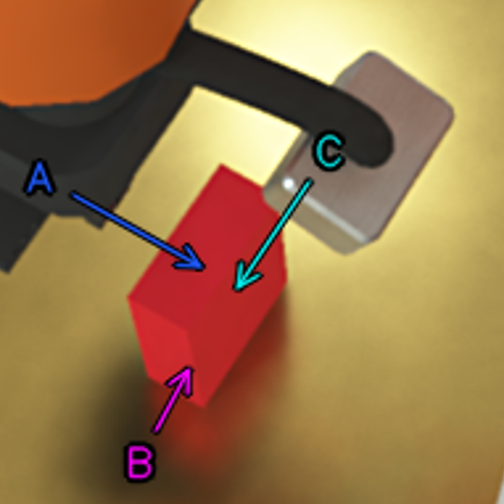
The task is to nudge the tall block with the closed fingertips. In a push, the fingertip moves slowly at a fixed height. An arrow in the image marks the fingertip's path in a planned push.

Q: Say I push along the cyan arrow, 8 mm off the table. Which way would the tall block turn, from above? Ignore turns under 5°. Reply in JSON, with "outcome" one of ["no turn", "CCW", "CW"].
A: {"outcome": "no turn"}
